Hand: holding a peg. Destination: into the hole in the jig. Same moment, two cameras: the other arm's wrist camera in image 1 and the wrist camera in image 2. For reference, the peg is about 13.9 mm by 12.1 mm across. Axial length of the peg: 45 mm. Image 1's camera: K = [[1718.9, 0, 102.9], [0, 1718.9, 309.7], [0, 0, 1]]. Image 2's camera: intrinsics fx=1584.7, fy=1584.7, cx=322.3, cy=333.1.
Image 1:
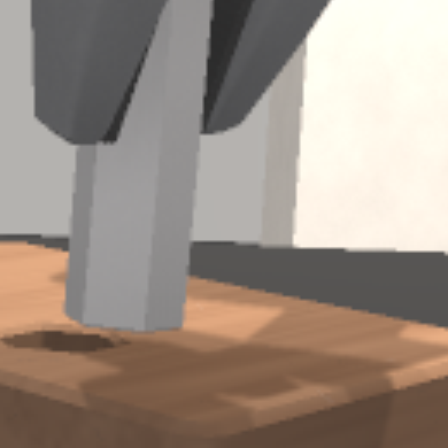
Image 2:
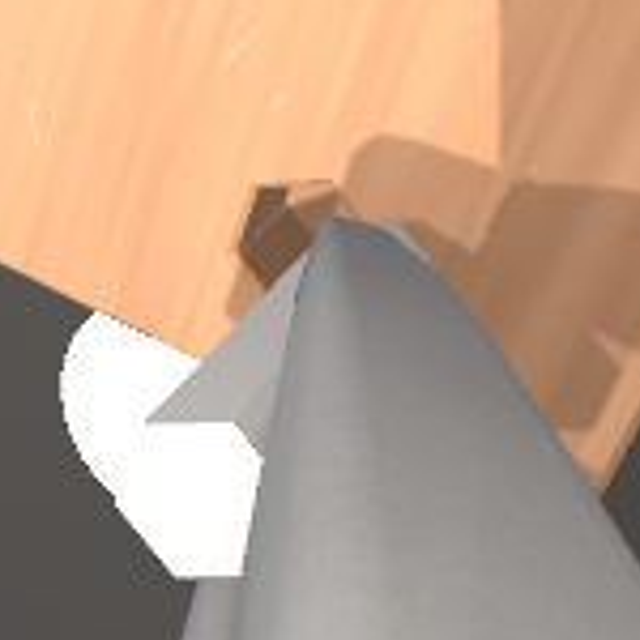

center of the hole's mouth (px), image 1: (60, 337)
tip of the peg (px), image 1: (122, 322)
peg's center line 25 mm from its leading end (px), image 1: (141, 102)
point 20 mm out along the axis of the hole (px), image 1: (67, 166)
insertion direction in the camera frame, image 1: [-0.05, 0.98, 0.20]
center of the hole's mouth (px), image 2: (303, 252)
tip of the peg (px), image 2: (374, 284)
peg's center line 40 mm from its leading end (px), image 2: (224, 474)
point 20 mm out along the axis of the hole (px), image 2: (228, 339)
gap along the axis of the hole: 3.0 mm
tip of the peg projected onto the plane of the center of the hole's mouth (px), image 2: (383, 272)
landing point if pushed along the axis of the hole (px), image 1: (121, 347)
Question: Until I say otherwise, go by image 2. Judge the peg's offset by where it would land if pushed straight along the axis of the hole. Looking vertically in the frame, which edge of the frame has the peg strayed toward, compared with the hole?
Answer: The bottom edge
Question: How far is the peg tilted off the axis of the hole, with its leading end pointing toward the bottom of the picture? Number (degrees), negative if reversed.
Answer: +3
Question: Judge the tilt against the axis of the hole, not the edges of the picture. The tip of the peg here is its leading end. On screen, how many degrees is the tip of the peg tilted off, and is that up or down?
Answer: 3°, down
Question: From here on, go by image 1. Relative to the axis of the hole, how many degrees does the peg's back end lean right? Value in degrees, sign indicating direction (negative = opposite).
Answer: +2
